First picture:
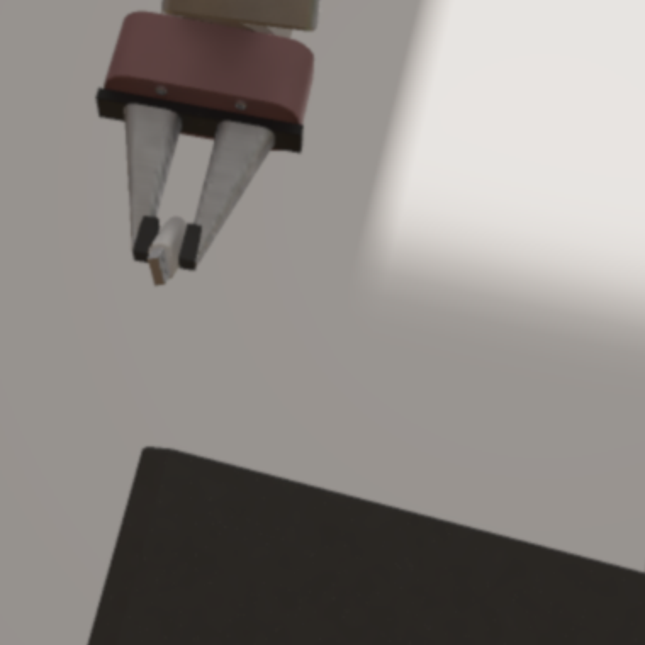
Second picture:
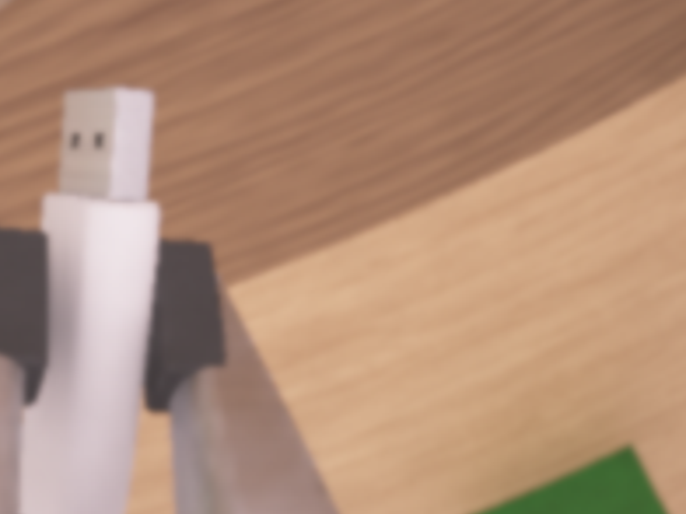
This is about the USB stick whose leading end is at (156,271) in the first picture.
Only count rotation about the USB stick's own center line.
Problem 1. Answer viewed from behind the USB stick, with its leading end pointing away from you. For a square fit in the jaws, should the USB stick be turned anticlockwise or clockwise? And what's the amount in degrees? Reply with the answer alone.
Anticlockwise, 21 degrees
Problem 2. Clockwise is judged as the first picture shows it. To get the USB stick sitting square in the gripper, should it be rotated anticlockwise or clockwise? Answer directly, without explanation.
Clockwise
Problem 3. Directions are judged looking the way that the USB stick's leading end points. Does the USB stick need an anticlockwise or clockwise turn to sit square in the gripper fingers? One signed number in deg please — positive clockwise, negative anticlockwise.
-21
